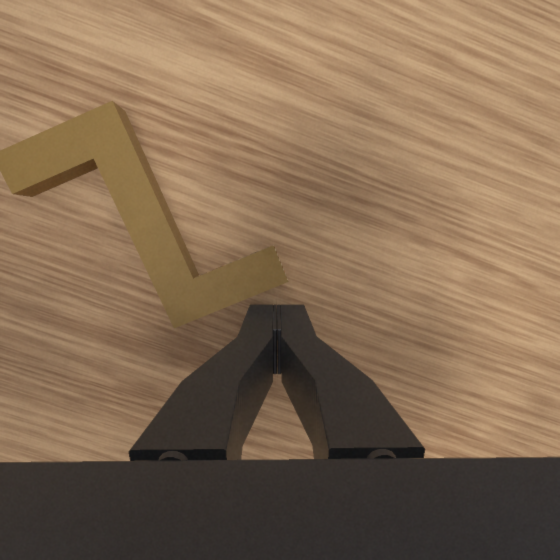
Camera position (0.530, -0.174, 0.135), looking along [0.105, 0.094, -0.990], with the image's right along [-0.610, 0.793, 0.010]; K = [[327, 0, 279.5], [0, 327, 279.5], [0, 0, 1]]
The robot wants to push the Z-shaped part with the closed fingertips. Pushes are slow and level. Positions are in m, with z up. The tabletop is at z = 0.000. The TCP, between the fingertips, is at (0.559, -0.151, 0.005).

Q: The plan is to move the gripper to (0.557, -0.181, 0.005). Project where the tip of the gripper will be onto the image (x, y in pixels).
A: (221, 276)

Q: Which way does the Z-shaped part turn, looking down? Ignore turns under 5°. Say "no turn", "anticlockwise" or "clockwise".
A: no turn
